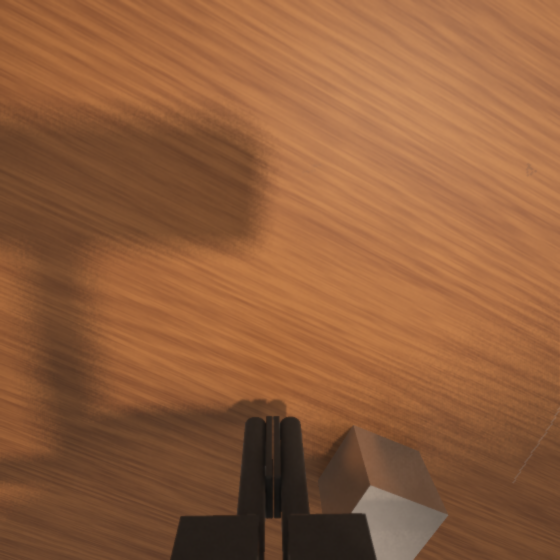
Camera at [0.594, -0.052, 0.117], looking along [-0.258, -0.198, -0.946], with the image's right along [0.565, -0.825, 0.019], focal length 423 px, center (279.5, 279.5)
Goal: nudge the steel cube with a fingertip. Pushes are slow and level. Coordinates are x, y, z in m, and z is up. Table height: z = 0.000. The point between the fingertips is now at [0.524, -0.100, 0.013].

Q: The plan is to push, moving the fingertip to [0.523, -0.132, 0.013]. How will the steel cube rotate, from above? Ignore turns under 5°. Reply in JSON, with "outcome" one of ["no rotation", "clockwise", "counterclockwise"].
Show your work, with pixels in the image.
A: The push goes from [272, 434] to [356, 483].
In the image, it goes mostly right.
The center of mass is at [376, 495].
The push's line passes through the center of mass.
Pushing right, through the center of mass, slides it with almost no turn.
Answer: {"outcome": "no rotation"}
